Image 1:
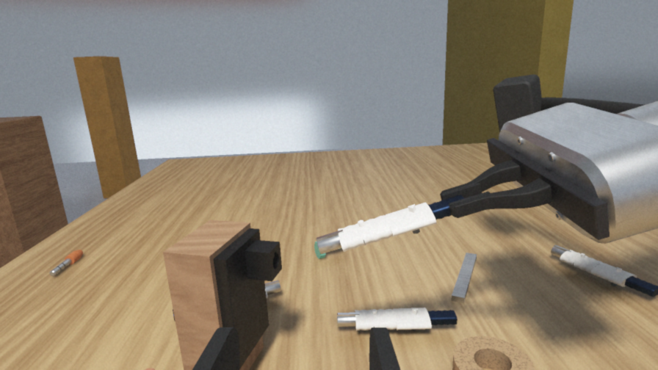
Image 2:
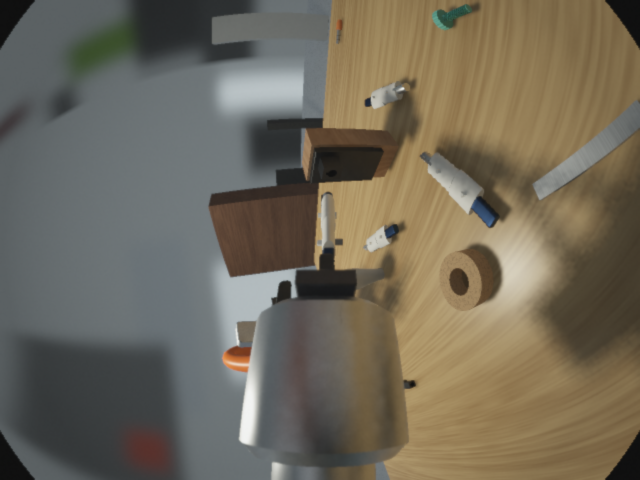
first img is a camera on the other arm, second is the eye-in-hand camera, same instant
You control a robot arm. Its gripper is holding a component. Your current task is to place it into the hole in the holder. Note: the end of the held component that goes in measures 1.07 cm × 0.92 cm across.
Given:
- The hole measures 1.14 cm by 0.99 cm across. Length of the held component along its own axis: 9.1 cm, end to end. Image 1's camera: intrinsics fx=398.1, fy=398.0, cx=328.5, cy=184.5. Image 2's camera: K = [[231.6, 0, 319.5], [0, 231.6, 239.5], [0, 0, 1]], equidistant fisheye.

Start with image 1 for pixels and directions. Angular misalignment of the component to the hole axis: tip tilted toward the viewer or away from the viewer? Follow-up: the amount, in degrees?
7° toward

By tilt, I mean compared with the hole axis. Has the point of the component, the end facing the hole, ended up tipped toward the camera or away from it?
Toward the camera

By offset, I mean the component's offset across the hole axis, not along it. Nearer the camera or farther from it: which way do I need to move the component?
Farther from it.

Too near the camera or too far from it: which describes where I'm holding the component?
Too near the camera.

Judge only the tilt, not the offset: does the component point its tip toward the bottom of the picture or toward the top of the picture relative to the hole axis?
Down

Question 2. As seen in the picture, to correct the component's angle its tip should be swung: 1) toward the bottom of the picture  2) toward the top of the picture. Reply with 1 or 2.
2

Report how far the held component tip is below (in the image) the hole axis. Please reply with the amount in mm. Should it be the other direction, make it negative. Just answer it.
-11

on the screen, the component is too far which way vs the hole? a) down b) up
b

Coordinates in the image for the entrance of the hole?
(276, 261)

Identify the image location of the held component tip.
(319, 246)

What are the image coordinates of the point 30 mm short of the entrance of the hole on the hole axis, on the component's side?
(321, 265)

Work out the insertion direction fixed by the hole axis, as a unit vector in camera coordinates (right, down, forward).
[-0.96, -0.04, 0.27]

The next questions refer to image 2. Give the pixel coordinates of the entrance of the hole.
(332, 173)

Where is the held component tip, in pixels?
(327, 195)

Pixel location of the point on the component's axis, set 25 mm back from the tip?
(328, 212)

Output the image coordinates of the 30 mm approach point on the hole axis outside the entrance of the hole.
(340, 196)

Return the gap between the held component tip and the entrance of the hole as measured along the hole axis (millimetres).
29

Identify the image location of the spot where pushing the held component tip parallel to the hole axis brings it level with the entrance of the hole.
(320, 173)

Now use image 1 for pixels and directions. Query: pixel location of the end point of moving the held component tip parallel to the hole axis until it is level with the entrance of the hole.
(275, 243)
